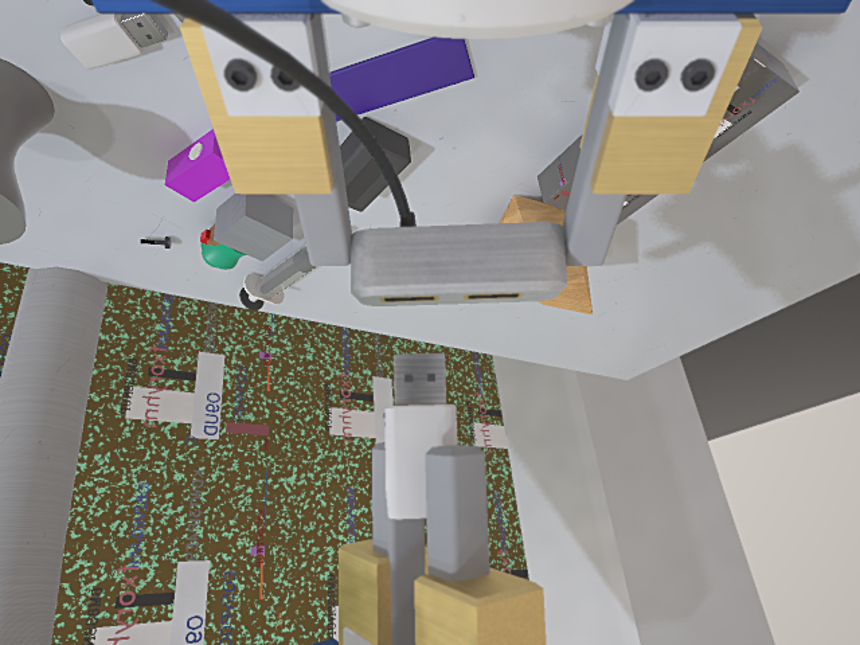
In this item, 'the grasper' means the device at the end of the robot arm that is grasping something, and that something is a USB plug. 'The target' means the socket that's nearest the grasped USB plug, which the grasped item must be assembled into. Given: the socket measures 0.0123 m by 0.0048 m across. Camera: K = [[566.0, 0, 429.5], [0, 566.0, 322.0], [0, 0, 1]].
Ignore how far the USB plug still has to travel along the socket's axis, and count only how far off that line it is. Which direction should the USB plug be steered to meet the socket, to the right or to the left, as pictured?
It should be steered to the left.
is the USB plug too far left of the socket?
no
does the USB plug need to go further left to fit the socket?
yes
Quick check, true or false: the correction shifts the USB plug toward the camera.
False
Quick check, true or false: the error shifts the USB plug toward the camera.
True
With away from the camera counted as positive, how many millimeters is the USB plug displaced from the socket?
-2.8 mm
